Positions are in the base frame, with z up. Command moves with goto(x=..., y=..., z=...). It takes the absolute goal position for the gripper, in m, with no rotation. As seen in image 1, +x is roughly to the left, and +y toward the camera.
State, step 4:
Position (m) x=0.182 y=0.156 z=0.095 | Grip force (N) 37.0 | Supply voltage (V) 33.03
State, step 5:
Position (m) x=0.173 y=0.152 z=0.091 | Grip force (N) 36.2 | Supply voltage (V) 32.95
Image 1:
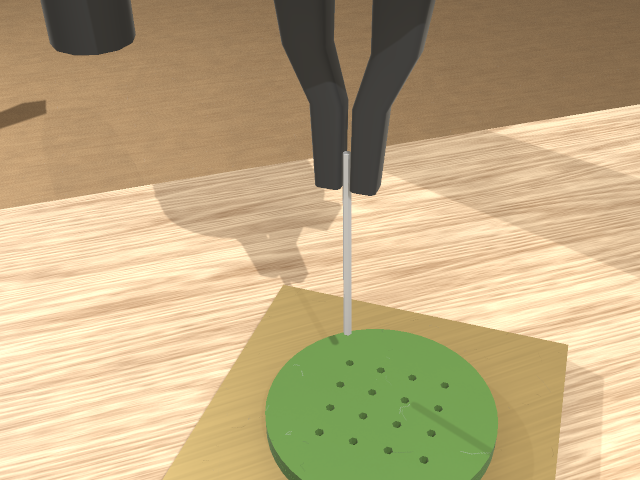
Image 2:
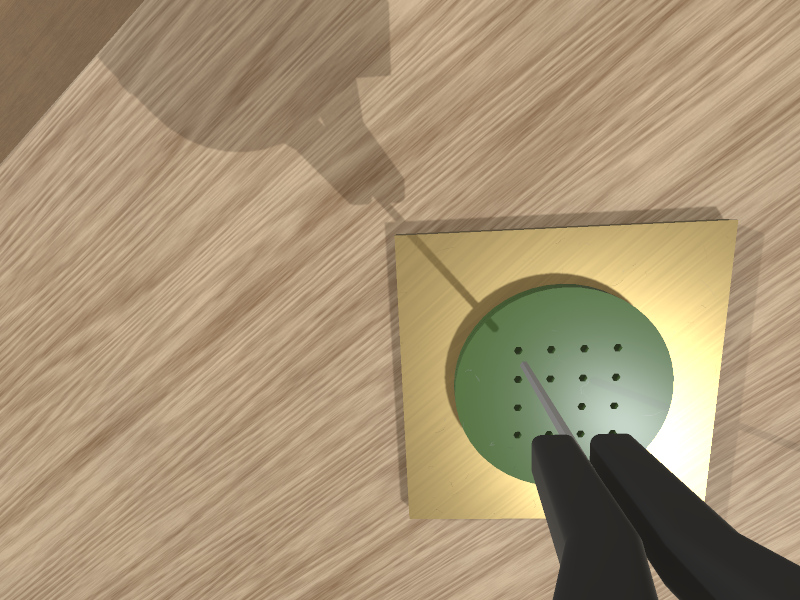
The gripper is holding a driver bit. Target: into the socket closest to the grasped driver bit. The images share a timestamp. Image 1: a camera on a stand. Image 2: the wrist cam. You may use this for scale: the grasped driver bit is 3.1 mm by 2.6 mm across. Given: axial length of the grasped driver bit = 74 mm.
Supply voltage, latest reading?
32.95 V
